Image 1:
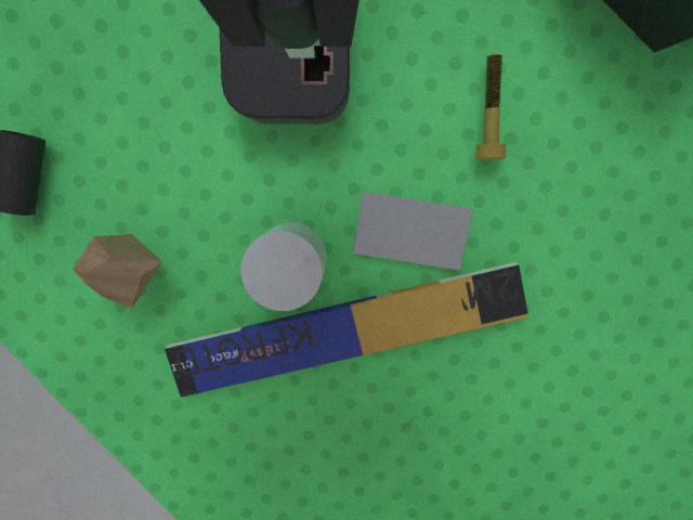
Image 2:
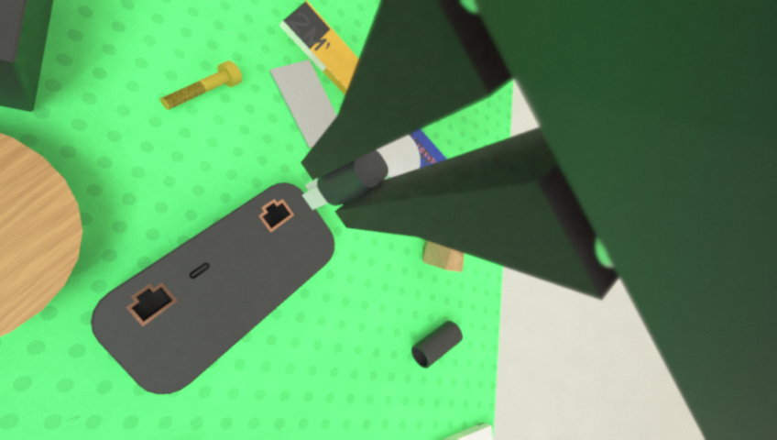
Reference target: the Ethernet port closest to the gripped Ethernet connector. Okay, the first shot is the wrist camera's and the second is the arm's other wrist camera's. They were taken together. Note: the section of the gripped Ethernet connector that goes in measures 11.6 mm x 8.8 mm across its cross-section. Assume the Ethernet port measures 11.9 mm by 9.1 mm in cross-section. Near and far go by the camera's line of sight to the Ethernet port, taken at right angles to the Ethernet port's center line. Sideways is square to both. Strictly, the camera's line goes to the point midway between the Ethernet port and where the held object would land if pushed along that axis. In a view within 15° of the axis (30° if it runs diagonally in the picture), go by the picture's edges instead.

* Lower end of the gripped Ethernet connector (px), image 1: (301, 34)
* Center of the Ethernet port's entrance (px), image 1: (313, 63)
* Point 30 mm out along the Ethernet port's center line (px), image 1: (305, 39)
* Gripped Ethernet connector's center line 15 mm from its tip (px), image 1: (294, 15)
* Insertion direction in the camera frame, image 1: [0.01, -0.18, 0.98]
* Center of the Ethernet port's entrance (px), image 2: (276, 215)
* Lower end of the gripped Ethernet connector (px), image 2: (318, 194)
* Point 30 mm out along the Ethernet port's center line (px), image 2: (302, 202)
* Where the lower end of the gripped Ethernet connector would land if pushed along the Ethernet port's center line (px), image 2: (279, 213)
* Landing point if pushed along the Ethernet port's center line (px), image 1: (314, 69)
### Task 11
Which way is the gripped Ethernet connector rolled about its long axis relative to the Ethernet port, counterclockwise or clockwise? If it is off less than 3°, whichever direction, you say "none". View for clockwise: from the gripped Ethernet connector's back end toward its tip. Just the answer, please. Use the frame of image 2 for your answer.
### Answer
none
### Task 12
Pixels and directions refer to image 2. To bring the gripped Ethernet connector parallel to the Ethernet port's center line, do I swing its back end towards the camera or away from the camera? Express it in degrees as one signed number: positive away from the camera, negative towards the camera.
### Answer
0
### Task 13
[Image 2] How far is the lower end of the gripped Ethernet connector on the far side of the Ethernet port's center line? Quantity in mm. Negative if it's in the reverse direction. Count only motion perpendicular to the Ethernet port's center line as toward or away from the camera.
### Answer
2
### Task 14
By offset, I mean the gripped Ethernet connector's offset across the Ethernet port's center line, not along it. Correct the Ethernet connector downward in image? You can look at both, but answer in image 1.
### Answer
No
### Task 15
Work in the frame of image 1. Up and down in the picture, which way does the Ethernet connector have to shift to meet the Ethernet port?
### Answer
Up
